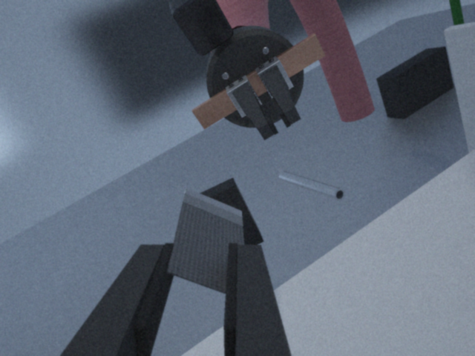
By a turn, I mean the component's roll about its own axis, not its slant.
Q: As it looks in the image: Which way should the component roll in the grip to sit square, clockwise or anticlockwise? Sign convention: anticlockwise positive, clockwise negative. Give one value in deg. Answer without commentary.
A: 27

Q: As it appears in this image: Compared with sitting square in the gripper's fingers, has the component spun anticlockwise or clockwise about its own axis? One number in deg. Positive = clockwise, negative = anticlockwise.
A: 27

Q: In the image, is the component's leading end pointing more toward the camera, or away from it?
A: Away
